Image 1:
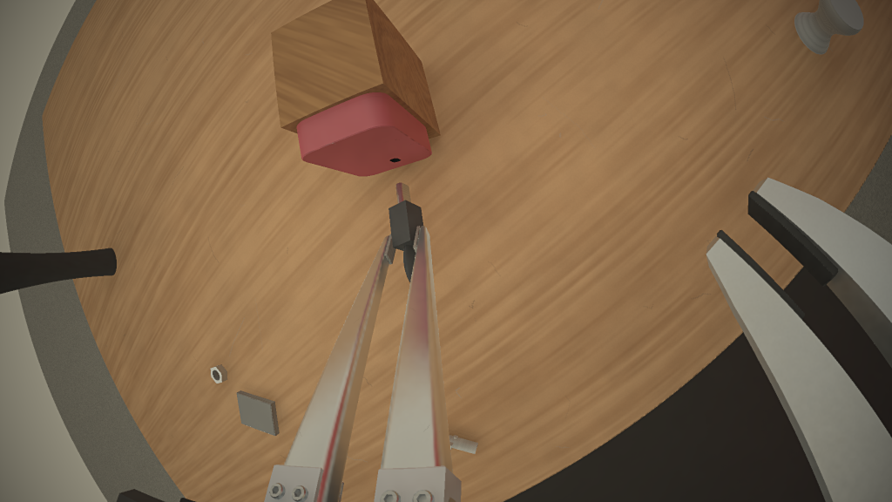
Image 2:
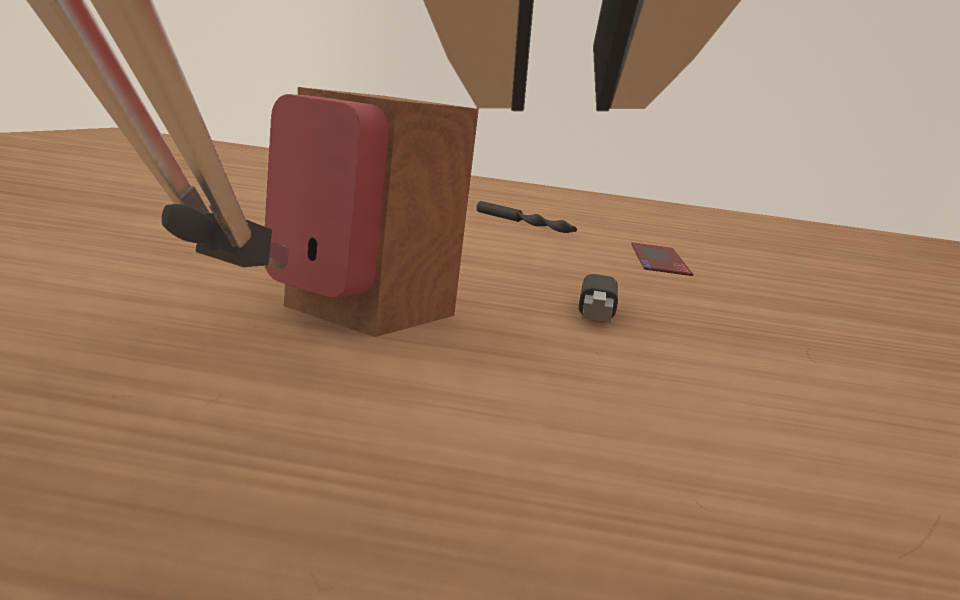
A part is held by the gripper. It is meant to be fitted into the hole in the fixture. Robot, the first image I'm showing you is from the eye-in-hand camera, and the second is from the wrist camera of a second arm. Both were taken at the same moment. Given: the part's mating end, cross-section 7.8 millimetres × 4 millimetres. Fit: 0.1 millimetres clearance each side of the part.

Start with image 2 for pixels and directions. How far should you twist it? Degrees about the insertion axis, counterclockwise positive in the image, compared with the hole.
-17
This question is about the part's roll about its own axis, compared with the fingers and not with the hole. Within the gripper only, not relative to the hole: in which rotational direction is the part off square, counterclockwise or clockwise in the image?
Counterclockwise
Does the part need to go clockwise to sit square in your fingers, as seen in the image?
Yes
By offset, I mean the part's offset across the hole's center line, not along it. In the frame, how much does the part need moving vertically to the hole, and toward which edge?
2 mm, toward the top edge
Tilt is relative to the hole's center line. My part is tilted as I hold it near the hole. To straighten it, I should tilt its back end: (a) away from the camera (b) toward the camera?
a
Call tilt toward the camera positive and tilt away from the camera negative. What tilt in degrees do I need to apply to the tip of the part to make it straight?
+7°
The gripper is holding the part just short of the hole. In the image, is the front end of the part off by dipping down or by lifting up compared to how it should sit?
down
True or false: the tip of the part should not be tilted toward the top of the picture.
False
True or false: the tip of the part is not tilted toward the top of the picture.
True
